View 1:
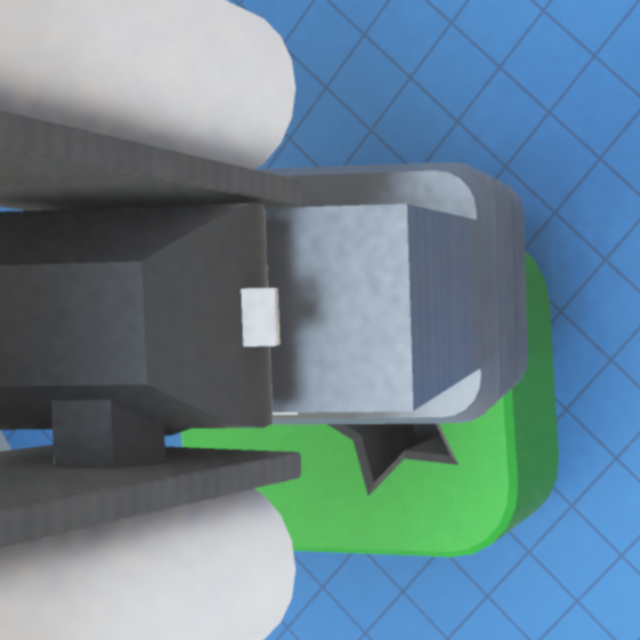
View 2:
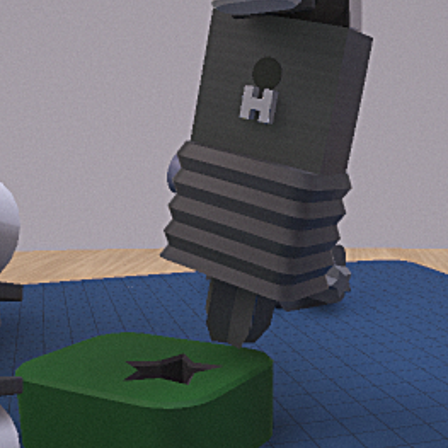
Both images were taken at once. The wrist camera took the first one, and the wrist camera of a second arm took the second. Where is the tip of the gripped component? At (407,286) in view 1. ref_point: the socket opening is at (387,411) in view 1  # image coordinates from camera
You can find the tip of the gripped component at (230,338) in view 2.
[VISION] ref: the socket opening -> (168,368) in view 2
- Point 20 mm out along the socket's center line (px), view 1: (316,436)
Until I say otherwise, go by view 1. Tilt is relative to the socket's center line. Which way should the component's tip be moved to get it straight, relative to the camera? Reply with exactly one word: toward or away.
toward
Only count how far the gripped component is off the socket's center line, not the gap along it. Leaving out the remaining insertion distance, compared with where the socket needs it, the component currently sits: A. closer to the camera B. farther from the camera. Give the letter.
A
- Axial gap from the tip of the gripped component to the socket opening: 3.6 mm
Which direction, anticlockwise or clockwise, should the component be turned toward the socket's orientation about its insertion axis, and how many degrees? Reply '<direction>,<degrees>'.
anticlockwise,2
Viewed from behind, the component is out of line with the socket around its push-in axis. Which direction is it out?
Clockwise
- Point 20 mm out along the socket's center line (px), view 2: (165,284)
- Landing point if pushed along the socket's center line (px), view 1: (418,284)
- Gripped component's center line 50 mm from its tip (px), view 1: (293,299)
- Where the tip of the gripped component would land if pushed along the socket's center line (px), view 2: (231,352)
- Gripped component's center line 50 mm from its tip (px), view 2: (270,138)
